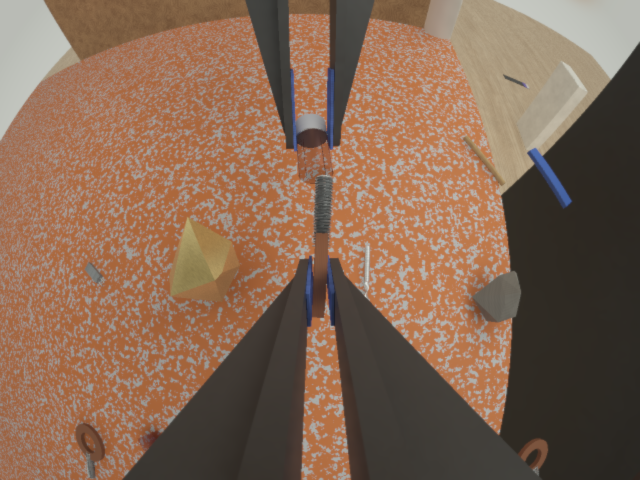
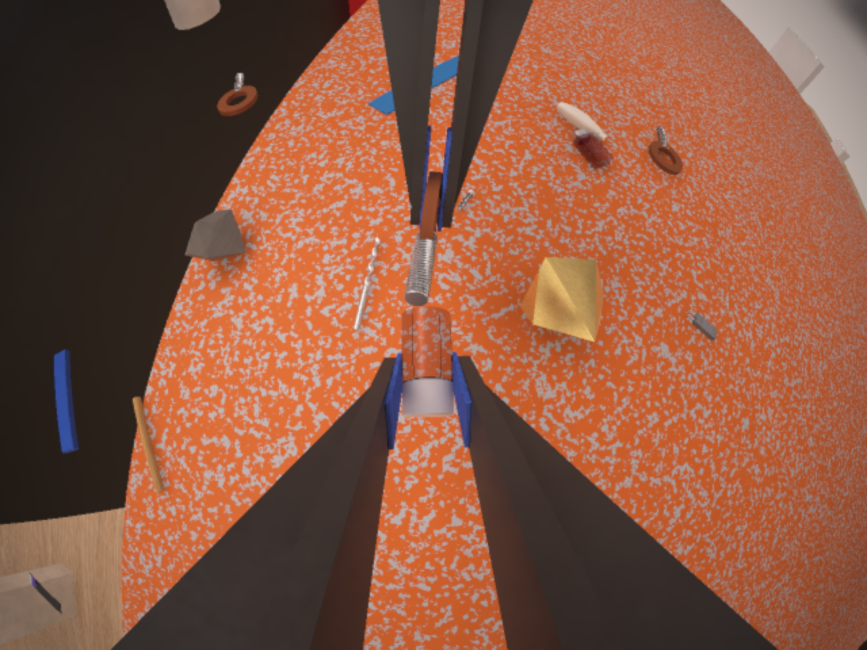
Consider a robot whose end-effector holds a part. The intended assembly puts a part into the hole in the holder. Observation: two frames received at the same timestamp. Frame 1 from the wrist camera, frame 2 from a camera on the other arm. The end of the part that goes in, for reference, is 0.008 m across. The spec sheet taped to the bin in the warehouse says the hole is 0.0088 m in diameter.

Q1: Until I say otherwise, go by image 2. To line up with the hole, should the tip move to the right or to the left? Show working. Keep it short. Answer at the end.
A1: Tip at [416, 299], hole at [426, 314]
Gap along the axis ≈ 3.8 mm
Pushed straight in, it lands at [416, 310]
Its miss has a component of 9.9 px to the left
Scale that way ≈ 3.2 px/mm
Offset = 9.9 / 3.2 = 3.1 mm
Final answer: Right

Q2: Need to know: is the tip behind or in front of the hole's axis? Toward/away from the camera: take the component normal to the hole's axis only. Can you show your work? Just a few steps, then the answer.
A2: Image 2: tip at [416, 299], hole at [426, 314]
Image 1: tip at [324, 177], hole at [316, 175]
Let g be the gap along the axis, d the offset away from image 2's camera, and s the offset to the right in image 2
s ≈ -3.1 mm
In image 2 it looks 4.8 mm out along the axis: 0.94 g - 0.33 d = 4.8
In image 1 it looks 1.4 mm out along the axis: 0.84 g + 0.54 d - 0.05 s = 1.4
Solving: g = 3.8 mm, d = -3.6 mm
Final answer: In front

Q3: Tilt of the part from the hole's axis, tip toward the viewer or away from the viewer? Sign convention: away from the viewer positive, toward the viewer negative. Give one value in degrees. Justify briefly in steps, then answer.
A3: Tip at [416, 299]
50 mm back along its center line: [433, 202]
If it were straight, that would be at [415, 175]
The difference has a component of 22.0 px away from the viewer
At about 1.58 px/mm, that's 22.0 / 1.58 = 13.9 mm
Its tail end leans asin(13.9 / 50) = 16° that way, so its tip points toward the viewer
Final answer: -16

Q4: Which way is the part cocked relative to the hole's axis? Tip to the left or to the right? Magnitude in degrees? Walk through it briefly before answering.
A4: Tip at [416, 299]
50 mm back along its center line: [433, 202]
If it were straight, that would be at [415, 175]
The difference has a component of 18.0 px to the right
At about 2.58 px/mm, that's 18.0 / 2.58 = 7.0 mm
Its tail end leans asin(7.0 / 50) = 8° that way, so its tip points to the left
Final answer: Left, 8°
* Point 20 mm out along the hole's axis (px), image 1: [321, 216]
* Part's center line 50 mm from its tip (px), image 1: [318, 296]
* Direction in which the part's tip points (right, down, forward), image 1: [0.05, -1.00, 0.06]
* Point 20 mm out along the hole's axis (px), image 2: [425, 258]
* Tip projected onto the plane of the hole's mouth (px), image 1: [323, 170]

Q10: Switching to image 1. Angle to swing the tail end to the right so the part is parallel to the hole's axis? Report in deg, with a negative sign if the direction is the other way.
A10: +10
